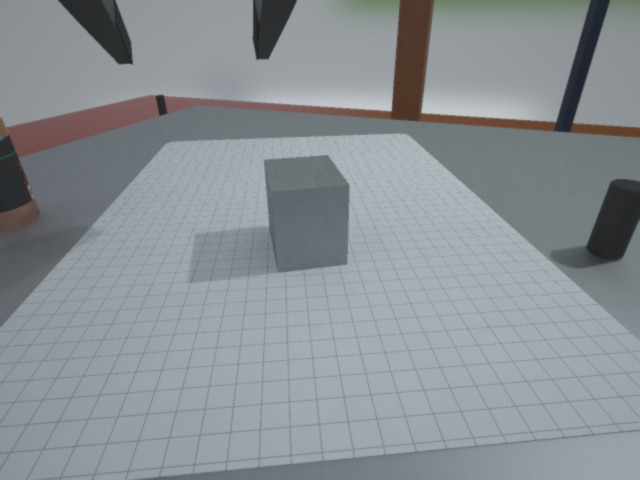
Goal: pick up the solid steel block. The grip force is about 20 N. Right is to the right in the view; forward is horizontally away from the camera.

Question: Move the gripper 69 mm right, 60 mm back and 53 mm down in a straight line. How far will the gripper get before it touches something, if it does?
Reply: All the way
